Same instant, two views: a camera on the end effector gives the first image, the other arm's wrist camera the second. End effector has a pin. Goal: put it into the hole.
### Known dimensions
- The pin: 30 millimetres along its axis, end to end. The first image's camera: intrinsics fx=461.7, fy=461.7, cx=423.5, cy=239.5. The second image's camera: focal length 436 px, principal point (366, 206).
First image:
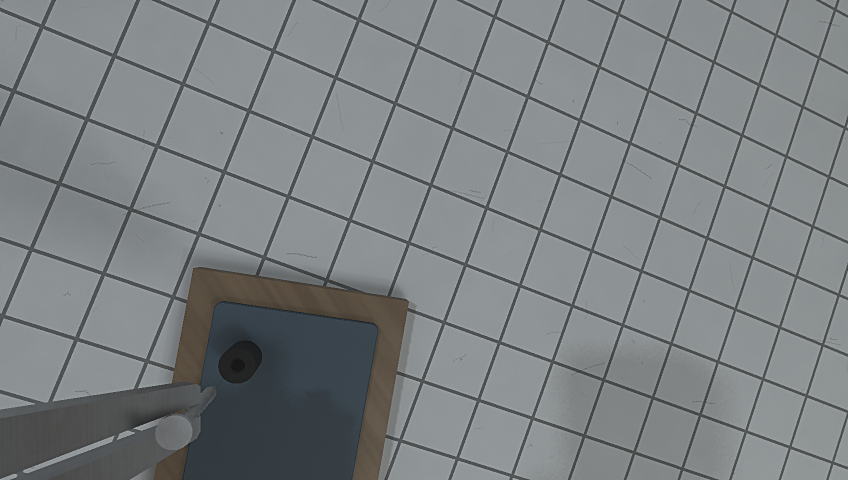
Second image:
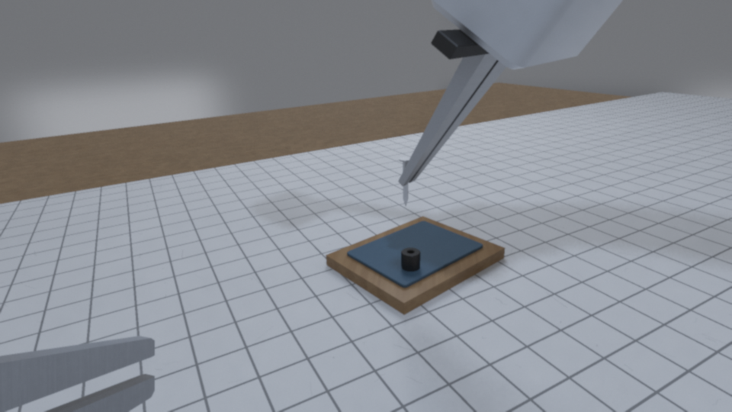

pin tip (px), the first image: (215, 387)
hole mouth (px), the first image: (237, 365)
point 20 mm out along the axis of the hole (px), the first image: (220, 384)
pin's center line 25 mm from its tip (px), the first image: (181, 424)
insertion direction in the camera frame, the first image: [-0.16, 0.00, 0.99]
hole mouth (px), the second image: (410, 251)
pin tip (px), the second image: (405, 206)
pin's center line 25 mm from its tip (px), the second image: (405, 166)
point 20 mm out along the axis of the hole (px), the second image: (410, 222)
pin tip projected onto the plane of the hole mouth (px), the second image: (405, 252)
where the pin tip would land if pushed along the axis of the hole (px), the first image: (242, 357)
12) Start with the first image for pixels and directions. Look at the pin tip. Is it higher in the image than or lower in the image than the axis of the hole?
higher
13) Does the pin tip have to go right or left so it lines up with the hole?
left
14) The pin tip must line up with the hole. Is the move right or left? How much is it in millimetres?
left, 1.7 mm
